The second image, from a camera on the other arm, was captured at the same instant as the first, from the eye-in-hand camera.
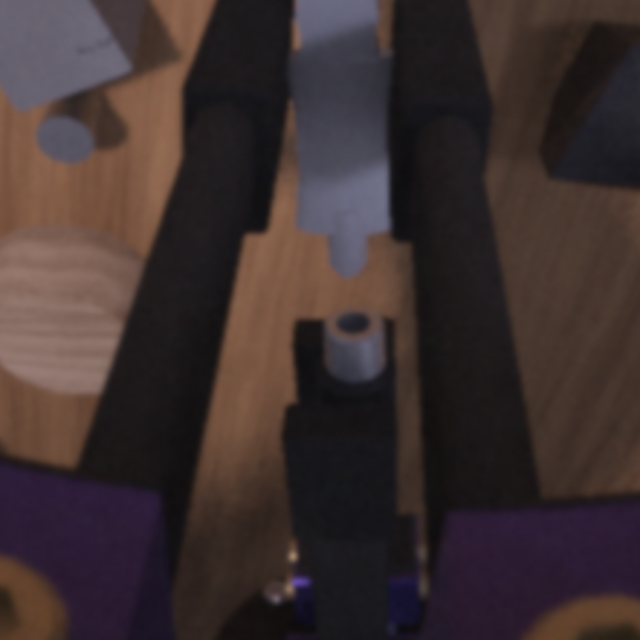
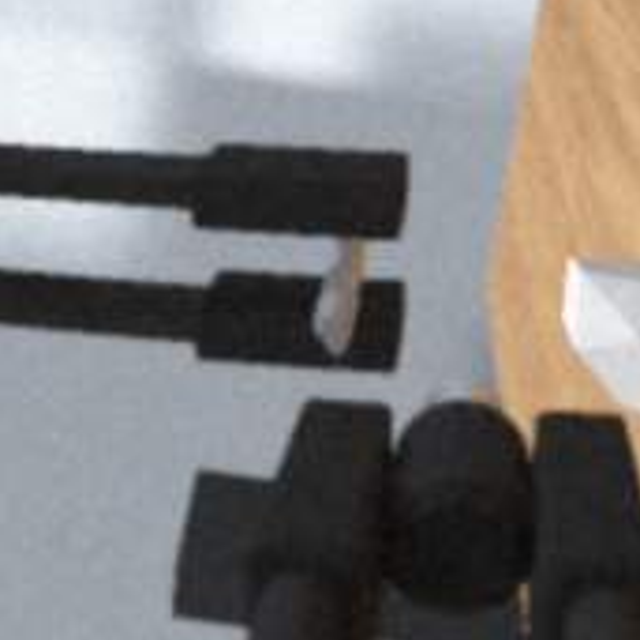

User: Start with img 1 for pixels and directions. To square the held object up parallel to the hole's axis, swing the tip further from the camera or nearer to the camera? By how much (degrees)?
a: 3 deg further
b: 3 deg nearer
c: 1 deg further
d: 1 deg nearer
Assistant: b

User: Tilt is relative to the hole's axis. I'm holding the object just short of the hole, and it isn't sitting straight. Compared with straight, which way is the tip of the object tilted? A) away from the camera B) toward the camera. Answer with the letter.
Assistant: A

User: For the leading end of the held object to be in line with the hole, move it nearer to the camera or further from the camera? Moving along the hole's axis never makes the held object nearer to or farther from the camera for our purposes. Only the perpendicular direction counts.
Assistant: Further

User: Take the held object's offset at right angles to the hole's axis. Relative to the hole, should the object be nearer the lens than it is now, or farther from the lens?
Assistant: Farther
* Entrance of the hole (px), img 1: (353, 323)
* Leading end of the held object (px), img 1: (347, 270)
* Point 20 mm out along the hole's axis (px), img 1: (348, 201)
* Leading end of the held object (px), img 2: (332, 328)
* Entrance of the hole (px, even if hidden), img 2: (464, 419)
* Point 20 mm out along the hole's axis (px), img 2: (469, 340)
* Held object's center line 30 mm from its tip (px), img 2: (351, 248)
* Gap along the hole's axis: 2.03 cm
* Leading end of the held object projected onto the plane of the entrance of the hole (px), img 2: (302, 405)
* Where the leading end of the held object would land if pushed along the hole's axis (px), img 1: (353, 396)

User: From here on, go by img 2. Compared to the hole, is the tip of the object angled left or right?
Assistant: Right.
